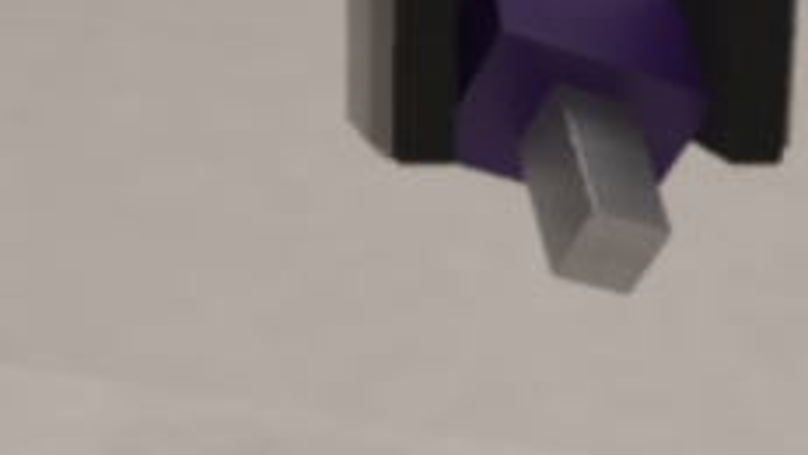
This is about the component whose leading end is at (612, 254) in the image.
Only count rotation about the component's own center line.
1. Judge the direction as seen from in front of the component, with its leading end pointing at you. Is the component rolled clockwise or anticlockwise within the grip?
Clockwise
